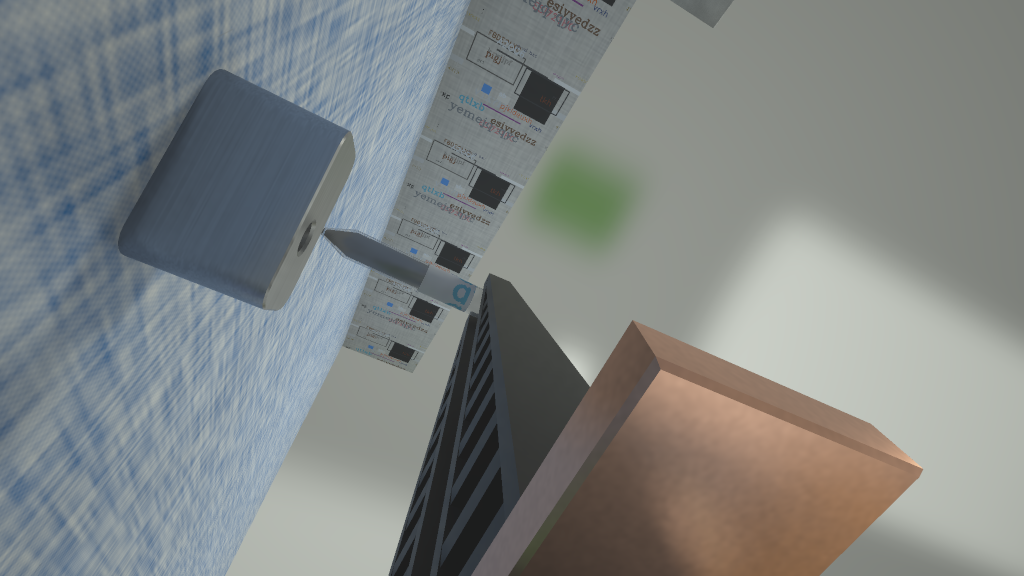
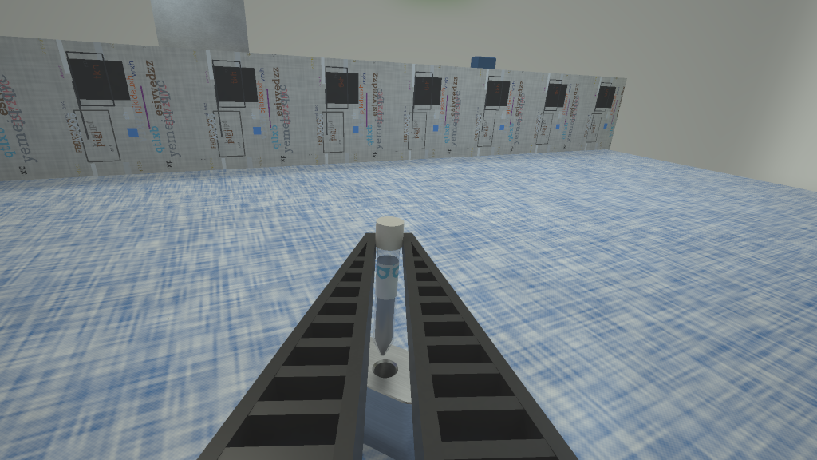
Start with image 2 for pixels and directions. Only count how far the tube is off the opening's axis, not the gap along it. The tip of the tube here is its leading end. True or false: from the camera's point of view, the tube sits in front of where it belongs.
False
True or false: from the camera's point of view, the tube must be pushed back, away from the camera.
False
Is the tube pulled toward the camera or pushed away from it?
pushed
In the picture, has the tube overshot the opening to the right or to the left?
It has overshot to the left.
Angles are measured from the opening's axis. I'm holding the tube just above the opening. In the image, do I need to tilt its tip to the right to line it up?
Yes
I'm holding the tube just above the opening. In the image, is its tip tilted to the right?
No
